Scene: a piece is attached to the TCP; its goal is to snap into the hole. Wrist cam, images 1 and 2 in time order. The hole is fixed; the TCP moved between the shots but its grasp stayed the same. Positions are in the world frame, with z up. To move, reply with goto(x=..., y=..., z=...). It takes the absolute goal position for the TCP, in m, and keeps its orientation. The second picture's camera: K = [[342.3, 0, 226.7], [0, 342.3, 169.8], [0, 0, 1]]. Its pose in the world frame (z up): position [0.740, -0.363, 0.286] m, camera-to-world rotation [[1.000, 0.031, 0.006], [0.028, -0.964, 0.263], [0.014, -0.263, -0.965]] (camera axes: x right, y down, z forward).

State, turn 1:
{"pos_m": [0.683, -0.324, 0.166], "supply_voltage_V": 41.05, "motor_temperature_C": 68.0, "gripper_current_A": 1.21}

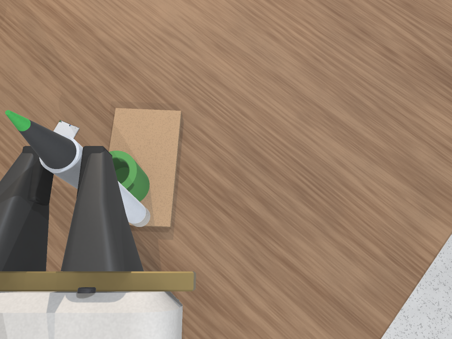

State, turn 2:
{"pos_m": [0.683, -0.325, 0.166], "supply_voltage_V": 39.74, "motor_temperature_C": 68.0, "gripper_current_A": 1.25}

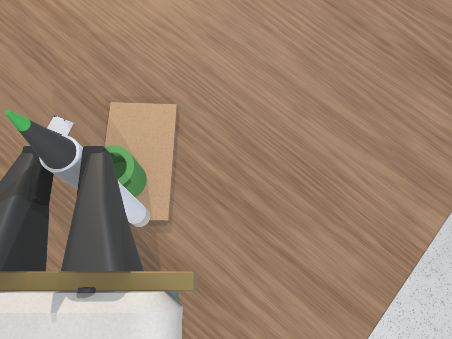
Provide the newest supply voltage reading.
39.74 V
